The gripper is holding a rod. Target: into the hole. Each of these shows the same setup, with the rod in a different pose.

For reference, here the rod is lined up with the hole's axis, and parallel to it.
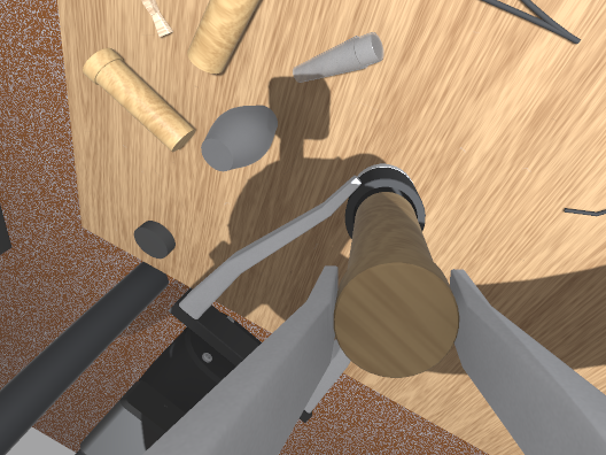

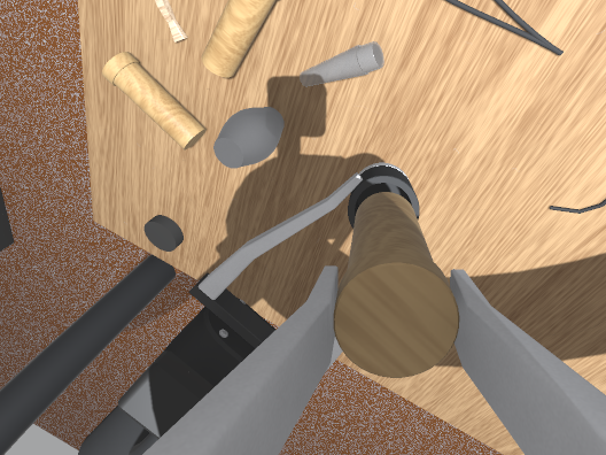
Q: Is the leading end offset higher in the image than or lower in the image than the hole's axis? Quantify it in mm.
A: Higher, 2.8 mm

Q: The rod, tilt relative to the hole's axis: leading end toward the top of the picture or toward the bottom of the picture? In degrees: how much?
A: 0°
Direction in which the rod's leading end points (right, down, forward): [0.02, -0.23, 0.97]

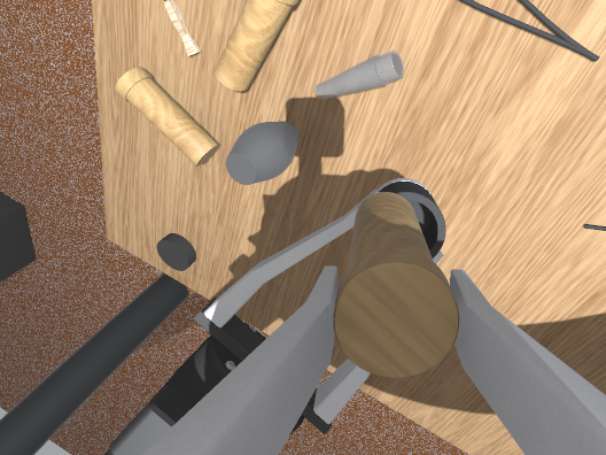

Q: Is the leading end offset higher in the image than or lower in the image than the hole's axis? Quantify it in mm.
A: Higher, 6.7 mm

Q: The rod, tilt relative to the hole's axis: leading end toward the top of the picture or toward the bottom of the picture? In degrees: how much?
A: Up, 2°
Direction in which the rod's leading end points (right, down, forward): [0.02, -0.23, 0.97]

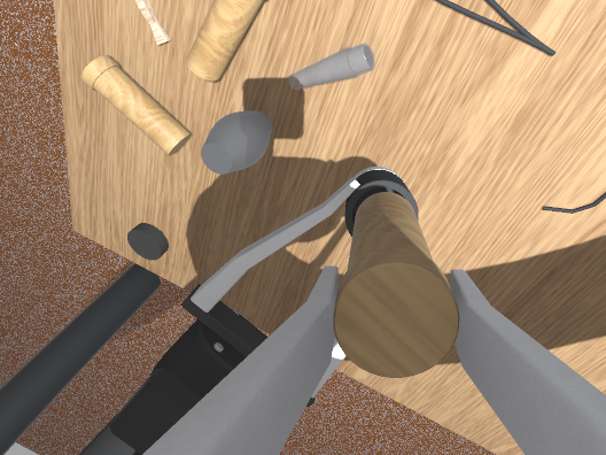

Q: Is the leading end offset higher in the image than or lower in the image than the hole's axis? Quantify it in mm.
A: Higher, 4.0 mm

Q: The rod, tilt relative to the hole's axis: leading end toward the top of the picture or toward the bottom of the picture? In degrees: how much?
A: 0°
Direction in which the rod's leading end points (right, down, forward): [0.02, -0.23, 0.97]

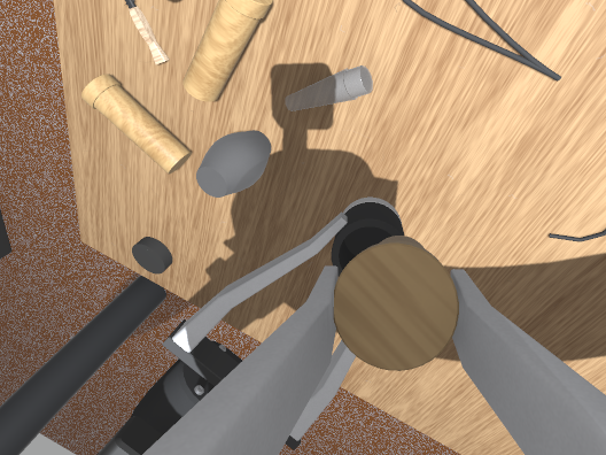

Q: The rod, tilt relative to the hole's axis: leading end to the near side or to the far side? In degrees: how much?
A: Far side, 15°
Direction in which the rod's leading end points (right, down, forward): [0.10, 0.03, 0.99]

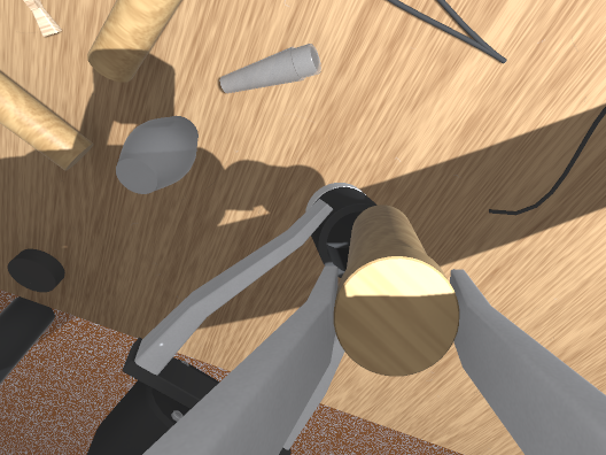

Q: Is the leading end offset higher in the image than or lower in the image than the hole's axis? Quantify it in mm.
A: Higher, 4.7 mm

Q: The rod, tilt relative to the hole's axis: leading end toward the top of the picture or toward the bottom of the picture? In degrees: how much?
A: Down, 6°
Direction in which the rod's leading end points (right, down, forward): [0.00, -0.15, 0.99]

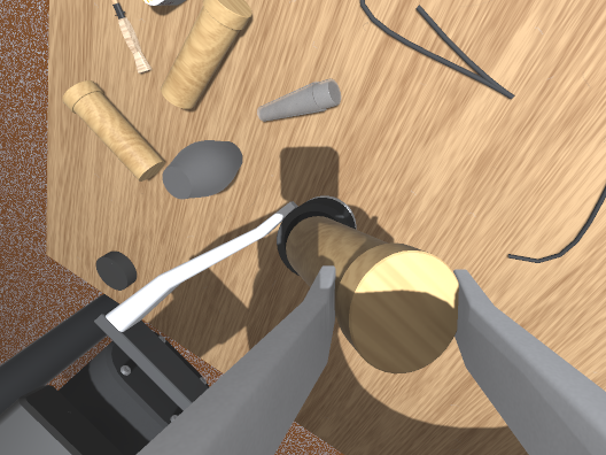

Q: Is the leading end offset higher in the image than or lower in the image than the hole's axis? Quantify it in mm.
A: Higher, 1.1 mm

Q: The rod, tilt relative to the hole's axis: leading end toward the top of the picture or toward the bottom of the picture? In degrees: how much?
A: 0°
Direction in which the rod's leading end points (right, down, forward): [-0.35, -0.08, 0.93]

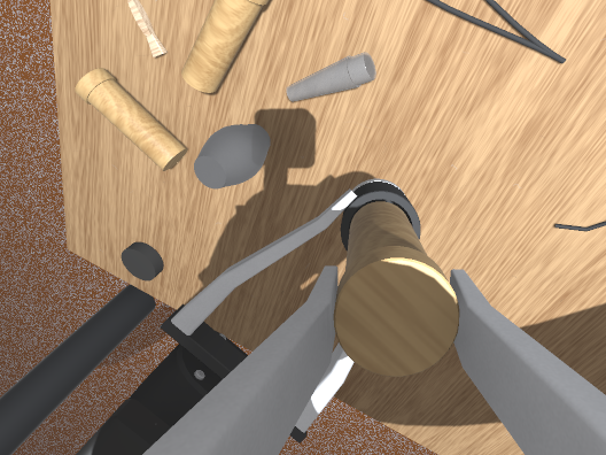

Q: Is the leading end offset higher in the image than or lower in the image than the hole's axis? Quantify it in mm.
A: Higher, 1.0 mm

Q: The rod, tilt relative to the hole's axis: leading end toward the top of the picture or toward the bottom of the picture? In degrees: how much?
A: 0°
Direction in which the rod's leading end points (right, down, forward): [-0.01, -0.17, 0.99]
